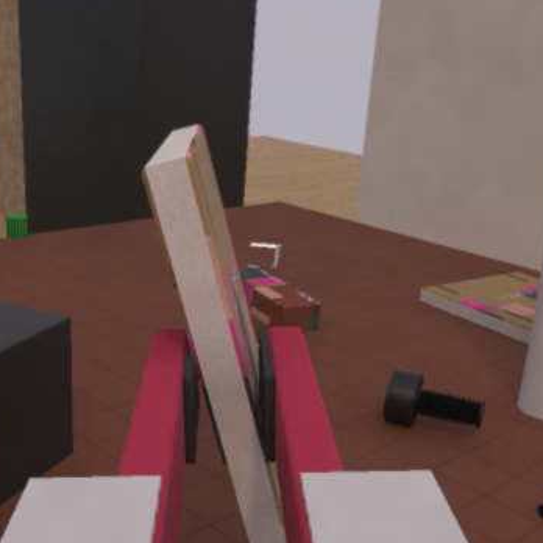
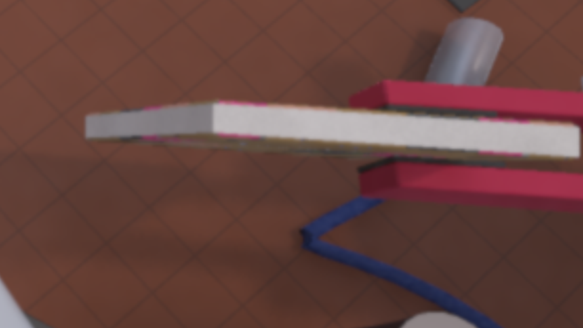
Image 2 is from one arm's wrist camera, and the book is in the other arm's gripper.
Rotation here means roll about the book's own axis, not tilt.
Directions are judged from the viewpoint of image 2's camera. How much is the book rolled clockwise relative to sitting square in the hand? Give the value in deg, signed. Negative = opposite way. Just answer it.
+13.1

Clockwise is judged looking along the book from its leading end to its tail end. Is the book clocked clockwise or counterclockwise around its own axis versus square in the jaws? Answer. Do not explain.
Clockwise

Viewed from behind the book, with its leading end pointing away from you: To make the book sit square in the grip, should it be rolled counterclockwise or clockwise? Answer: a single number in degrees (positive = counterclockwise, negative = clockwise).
-13.1

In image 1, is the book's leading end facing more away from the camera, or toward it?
Away
